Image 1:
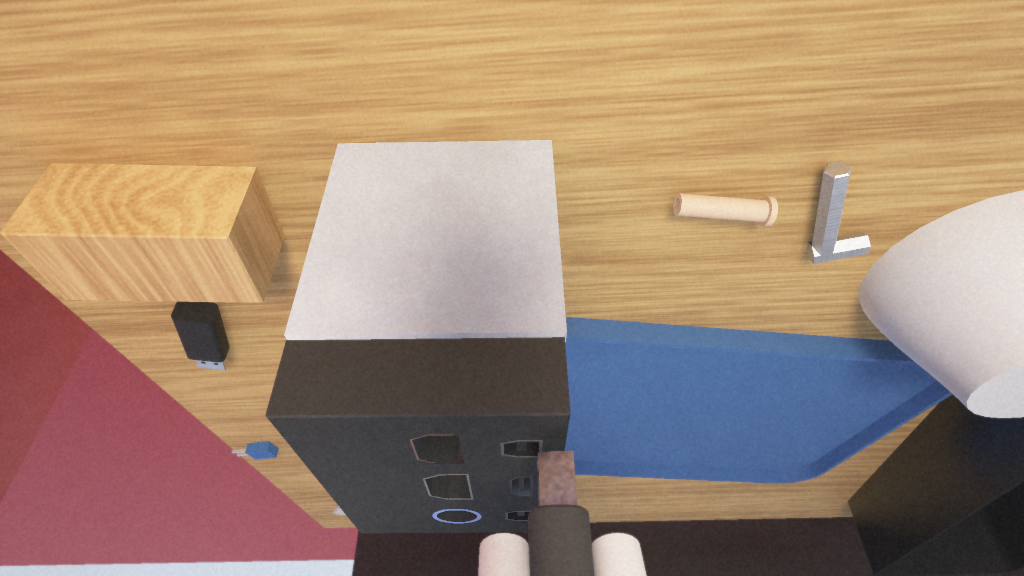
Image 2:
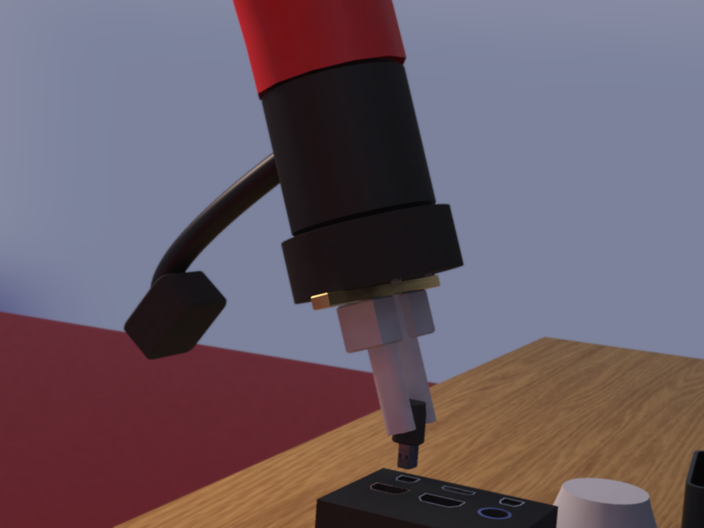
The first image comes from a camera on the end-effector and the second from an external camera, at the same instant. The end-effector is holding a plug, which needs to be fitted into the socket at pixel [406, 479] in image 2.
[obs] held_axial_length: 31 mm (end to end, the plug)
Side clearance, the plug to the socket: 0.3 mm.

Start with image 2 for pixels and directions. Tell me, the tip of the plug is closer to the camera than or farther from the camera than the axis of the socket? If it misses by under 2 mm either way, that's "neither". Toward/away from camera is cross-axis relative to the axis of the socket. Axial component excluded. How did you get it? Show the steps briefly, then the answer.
Image 2: leading end at (406, 466), socket at (406, 479)
Image 1: leading end at (554, 457), socket at (521, 448)
Let g be the gap along the axis, d the offset away from image 2's camera, and s the offset to the right in image 2
s ≈ -0.8 mm
In image 2 it looks 5.7 mm out along the axis: 0.96 g + 0.29 d = 5.7
In image 1 it looks 7.0 mm across the axis (right is positive): 0.91 d + 0.41 s = 7.0
Solving: g = 3.5 mm, d = 8.1 mm
=> Farther

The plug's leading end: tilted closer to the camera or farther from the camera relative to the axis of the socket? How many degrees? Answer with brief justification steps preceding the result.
If it were straight, the plug would be seen about 74° from end-on
It's seen about 74° from end-on
Its tail end leans 74 - 74 = 0°
=> 0°

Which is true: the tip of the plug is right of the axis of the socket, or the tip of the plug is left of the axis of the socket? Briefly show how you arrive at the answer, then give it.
Leading end at (406, 466), socket at (406, 479)
Gap along the axis ≈ 3.5 mm
Pushed straight in, it lands at (405, 474)
Its miss has a component of 1.8 px left
Scale that way ≈ 2.17 px/mm
Offset = 1.8 / 2.17 = 0.8 mm
=> Left

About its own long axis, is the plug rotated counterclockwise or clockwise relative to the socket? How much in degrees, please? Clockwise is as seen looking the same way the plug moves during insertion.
Clockwise, 1°
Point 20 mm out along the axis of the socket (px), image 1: (523, 544)
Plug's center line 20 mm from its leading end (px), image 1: (559, 557)
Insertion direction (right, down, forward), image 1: [0.00, -0.79, 0.61]
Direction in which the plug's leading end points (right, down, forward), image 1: [0.00, -0.79, 0.61]
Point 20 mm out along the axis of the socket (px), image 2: (410, 436)
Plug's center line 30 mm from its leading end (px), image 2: (410, 403)
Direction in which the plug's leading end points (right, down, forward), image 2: [-0.07, 0.99, 0.11]
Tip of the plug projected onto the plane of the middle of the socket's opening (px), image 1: (553, 441)
